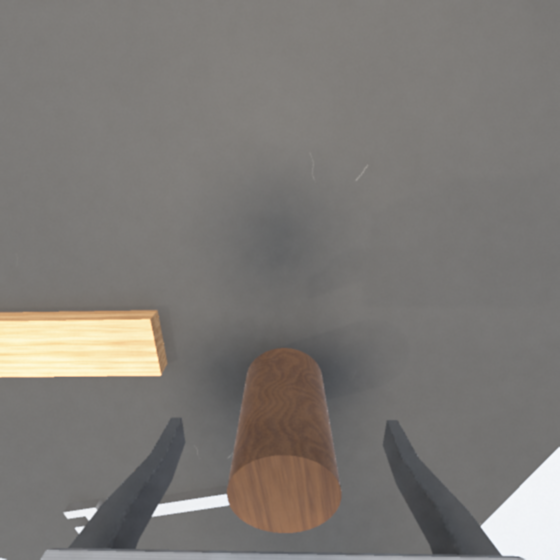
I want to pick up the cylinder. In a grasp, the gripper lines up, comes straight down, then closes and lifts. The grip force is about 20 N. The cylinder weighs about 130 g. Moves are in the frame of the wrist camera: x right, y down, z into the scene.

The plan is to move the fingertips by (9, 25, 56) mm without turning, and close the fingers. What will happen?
It's held firmly, and lifts cleanly.
